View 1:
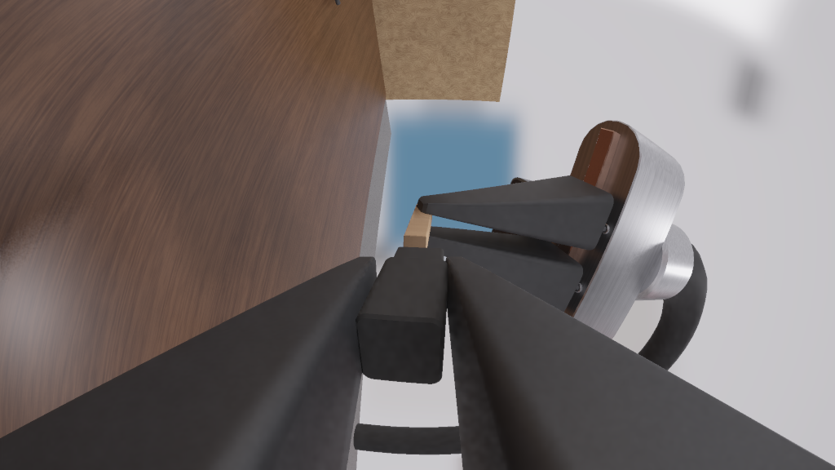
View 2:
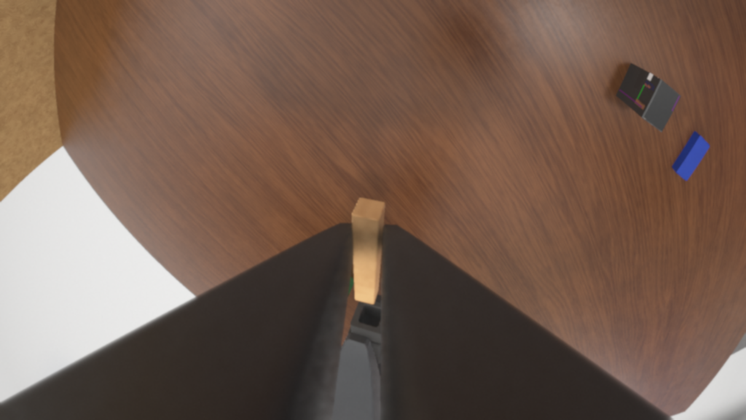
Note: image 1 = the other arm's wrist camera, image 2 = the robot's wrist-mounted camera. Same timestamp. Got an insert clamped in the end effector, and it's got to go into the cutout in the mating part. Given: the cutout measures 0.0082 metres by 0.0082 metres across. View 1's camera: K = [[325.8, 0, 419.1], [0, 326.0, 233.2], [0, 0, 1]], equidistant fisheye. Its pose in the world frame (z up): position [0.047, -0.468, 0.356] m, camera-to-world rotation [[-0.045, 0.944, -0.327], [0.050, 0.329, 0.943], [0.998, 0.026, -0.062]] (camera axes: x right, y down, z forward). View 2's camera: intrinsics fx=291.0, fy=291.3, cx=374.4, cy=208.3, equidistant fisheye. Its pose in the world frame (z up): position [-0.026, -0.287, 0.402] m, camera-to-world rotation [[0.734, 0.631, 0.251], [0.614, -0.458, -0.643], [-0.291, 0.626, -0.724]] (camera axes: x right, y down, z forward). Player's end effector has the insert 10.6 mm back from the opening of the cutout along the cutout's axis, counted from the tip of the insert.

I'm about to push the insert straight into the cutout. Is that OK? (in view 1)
No. Twist the insert 2 deg clockwise, as seen from its tail end. Move the insert 3.6 mm to the right and 1.9 mm further from the camera. Then push it straight in.
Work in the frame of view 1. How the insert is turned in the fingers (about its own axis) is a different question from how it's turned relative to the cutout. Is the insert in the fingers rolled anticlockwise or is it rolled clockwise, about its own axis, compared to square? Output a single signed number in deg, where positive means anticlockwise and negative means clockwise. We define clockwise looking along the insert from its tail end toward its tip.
-13
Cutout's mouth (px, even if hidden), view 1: [420, 269]
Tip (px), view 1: [414, 246]
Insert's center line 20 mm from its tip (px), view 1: [419, 227]
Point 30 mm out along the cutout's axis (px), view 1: [428, 235]
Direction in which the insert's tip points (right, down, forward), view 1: [-0.08, 0.32, -0.95]
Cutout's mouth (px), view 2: [371, 315]
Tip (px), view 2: [366, 294]
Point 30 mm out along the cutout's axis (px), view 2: [372, 273]
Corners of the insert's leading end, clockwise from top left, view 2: [360, 284], [378, 288], [373, 304], [354, 299]
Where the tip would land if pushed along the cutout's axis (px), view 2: [366, 307]
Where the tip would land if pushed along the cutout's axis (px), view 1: [410, 259]
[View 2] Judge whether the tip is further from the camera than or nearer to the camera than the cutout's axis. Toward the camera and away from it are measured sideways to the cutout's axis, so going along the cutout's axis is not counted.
Further
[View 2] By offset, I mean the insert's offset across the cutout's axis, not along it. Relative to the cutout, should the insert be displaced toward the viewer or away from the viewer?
Toward the viewer
